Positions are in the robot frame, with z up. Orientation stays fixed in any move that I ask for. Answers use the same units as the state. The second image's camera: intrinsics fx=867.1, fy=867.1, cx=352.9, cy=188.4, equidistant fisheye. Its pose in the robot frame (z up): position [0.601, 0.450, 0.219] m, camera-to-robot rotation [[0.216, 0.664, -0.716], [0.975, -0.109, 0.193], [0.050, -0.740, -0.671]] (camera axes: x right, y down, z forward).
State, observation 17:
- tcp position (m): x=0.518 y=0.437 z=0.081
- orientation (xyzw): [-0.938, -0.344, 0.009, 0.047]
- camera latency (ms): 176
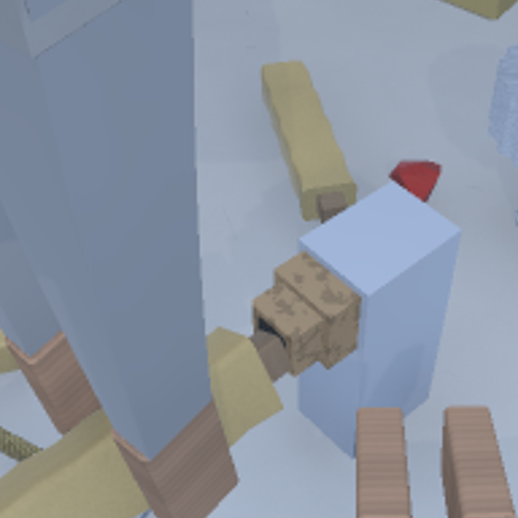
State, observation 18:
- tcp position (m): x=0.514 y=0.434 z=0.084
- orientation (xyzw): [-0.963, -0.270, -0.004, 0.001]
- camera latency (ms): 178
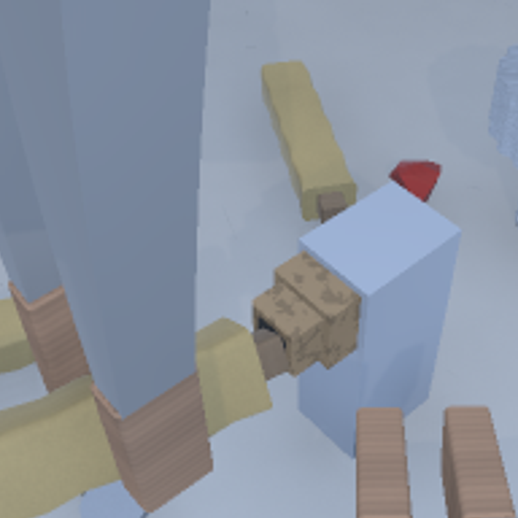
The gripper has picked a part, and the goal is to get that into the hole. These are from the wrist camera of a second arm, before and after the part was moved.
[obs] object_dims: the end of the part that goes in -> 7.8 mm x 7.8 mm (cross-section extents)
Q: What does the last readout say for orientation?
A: [-0.963, -0.270, -0.004, 0.001]

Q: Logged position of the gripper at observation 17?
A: x=0.518 y=0.437 z=0.081
